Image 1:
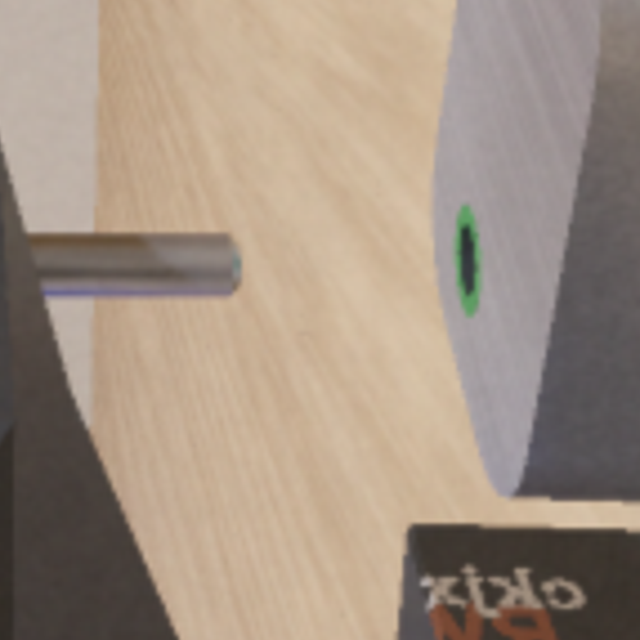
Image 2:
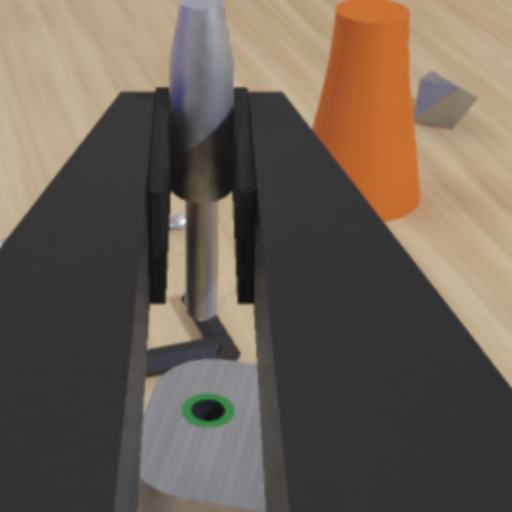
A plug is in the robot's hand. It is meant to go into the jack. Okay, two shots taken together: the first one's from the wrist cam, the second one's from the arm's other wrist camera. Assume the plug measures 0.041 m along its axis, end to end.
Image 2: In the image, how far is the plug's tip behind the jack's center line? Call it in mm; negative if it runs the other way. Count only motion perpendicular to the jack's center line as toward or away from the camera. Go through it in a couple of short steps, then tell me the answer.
Image 2: leading end at (201, 313), jack at (208, 410)
Image 1: leading end at (238, 264), jack at (468, 260)
Let g be the gap along the axis, d the offset away from image 2's camera, and s the offset to the right in image 2
s ≈ -1.1 mm
In image 2 it looks 11.5 mm out along the axis: 0.78 g + 0.62 d = 11.5
In image 1 it looks 14.1 mm out along the axis: 0.97 g + 0.19 d - 0.11 s = 14.1
Solving: g = 14.3 mm, d = 0.6 mm
Answer: 0.6

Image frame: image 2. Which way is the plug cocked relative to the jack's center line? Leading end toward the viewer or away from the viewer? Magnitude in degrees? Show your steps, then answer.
Leading end at (201, 313)
30 mm back along its center line: (201, 95)
If it were straight, that would be at (206, 92)
The difference has a component of 2.5 px toward the viewer
At about 3.6 px/mm, that's 2.5 / 3.6 = 0.7 mm
Its rear end leans asin(0.7 / 30) = 1° that way, so its leading end points away from the viewer
Answer: 1° away

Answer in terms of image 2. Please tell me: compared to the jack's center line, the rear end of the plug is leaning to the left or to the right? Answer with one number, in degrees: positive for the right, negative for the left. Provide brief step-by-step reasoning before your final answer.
Leading end at (201, 313)
30 mm back along its center line: (201, 95)
If it were straight, that would be at (206, 92)
The difference has a component of 4.7 px to the left
At about 8.76 px/mm, that's 4.7 / 8.76 = 0.5 mm
Its rear end leans asin(0.5 / 30) = 1° that way, so its leading end points to the right
Answer: -1

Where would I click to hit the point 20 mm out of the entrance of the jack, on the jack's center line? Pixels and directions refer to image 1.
(148, 251)

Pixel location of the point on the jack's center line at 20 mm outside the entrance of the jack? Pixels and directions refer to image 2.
(211, 276)

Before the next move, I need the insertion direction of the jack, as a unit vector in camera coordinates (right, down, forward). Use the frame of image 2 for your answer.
[-0.02, 0.92, 0.38]

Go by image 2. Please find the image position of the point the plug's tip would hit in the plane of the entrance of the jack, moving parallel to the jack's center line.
(199, 407)

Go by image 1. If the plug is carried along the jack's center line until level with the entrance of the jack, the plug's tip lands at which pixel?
(464, 271)
